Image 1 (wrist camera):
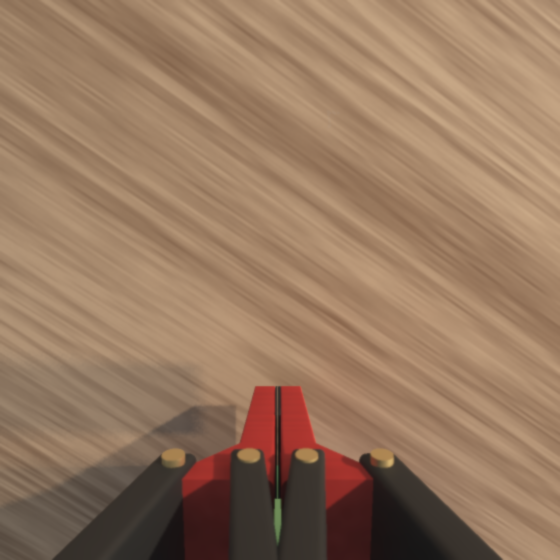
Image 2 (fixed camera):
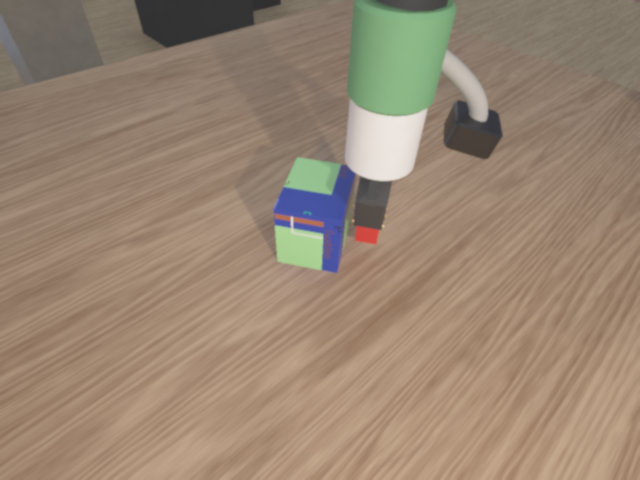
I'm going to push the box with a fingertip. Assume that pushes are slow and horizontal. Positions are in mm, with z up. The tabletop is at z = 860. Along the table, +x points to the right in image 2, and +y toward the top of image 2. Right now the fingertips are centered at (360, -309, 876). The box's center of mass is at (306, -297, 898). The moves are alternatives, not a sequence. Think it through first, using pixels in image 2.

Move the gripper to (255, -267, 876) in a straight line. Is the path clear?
Path of the gripper's tip: (366, 238) to (272, 210)
Height above the table: 16 mm to 16 mm
After 9 mm, a finger hits the box at (344, 216).
Answer: No

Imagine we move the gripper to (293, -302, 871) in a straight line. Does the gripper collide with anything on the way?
Path of the gripper's tip: (366, 238) to (304, 235)
Height above the table: 16 mm to 11 mm
After 9 mm, a finger hits the box at (344, 218).
Answer: Yes
